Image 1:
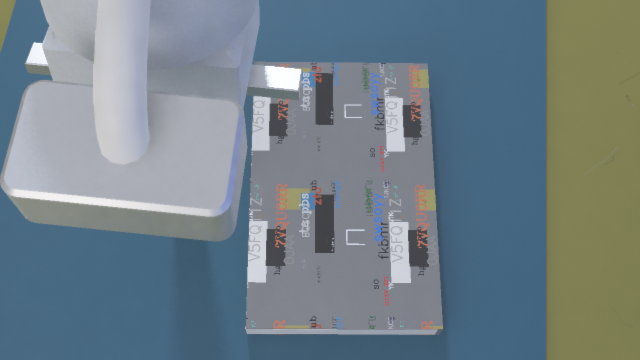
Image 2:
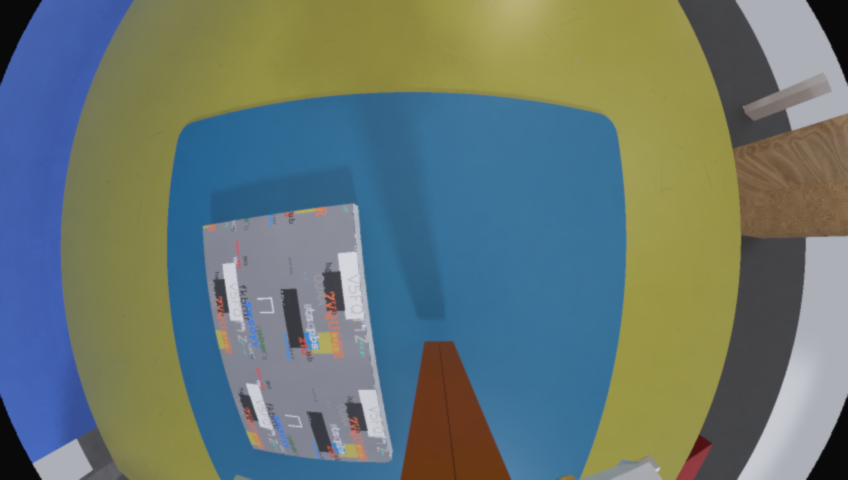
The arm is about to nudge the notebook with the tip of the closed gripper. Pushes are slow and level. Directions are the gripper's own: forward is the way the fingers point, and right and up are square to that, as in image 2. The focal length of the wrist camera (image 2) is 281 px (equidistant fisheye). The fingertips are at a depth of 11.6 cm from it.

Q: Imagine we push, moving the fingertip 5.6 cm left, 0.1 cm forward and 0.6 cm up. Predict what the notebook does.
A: It slides, and turns counterclockwise by about 10° (seen from above).

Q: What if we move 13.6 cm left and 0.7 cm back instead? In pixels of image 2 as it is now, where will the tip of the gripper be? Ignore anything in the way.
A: [183, 325]

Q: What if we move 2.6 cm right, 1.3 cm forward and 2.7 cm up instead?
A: [496, 276]

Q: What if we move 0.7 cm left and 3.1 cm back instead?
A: [423, 390]
